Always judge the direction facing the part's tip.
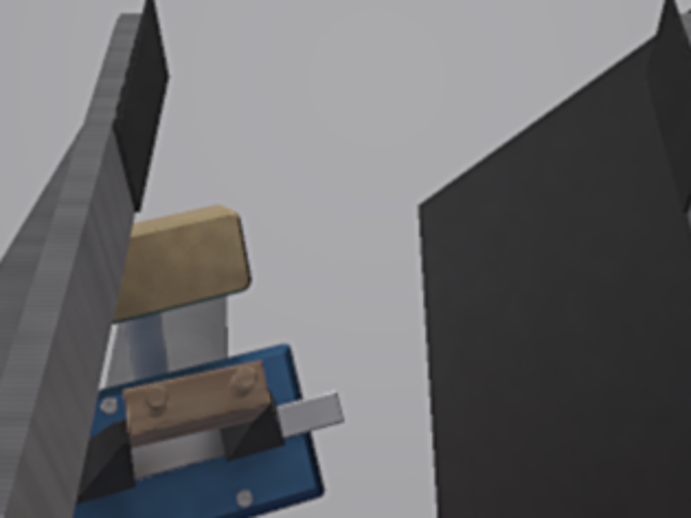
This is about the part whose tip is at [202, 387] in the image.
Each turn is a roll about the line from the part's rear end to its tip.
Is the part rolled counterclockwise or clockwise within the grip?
Clockwise
